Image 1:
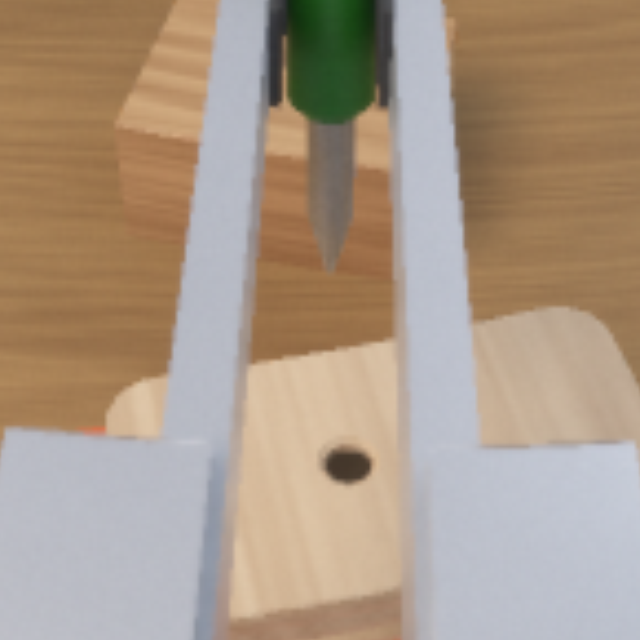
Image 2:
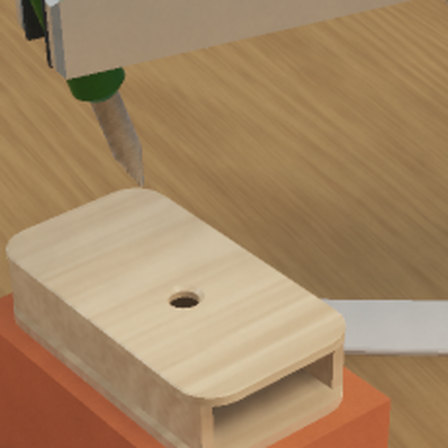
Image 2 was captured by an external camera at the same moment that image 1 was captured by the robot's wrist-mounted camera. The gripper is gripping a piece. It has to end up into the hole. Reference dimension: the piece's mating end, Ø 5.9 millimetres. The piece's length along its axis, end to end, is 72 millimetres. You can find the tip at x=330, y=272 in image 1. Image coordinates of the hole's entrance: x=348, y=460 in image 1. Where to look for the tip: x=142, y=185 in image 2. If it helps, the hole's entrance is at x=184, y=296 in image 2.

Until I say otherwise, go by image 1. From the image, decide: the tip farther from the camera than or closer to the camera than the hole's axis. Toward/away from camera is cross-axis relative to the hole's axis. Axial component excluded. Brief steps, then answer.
Image 1: tip at x=330, y=272, hole at x=348, y=460
Image 2: tip at x=142, y=185, hole at x=184, y=296
Let g be the gap along the axis, d the offset away from image 1's camera, and s the offset to the right in image 1
s ≈ -3.6 mm
In image 1 it looks 25.0 mm out along the axis: 0.54 g + 0.84 d + 0.01 s = 25.0
In image 2 it looks 22.4 mm out along the axis: 0.82 g - 0.2 d + 0.53 s = 22.4
Solving: g = 31.9 mm, d = 9.3 mm
So: farther

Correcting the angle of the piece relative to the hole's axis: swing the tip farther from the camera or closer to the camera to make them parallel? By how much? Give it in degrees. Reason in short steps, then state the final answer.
Tip at x=330, y=272
30 mm back along its center line: x=331, y=65
If it were straight, that would be at x=334, y=107
The difference has a component of 49.9 px farther from the camera
At about 5.47 px/mm, that's 49.9 / 5.47 = 9.1 mm
Its back end leans asin(9.1 / 30) = 18° that way, so its tip points closer to the camera
So: farther, 18°

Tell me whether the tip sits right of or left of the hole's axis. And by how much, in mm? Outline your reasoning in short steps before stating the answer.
Tip at x=330, y=272, hole at x=348, y=460
Gap along the axis ≈ 31.8 mm
Pushed straight in, it lands at x=326, y=407
Its miss has a component of 24.8 px left
Scale that way ≈ 6.94 px/mm
Offset = 24.8 / 6.94 = 3.6 mm
So: left, 3.6 mm
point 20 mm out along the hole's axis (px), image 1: x=353, y=381
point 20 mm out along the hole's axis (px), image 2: x=180, y=217
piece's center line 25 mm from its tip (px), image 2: x=99, y=85
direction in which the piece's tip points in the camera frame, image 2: [0.29, 0.60, 0.74]
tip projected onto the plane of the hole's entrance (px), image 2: x=149, y=315

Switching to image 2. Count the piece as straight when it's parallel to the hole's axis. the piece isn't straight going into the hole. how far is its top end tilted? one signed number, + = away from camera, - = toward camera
-8°

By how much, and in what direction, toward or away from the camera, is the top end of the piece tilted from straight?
8° toward the camera

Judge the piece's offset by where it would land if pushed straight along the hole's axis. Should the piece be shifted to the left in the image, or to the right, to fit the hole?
It should be shifted to the right.

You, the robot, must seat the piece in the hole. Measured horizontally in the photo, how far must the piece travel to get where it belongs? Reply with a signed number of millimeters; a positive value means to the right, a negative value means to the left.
+7.6 mm
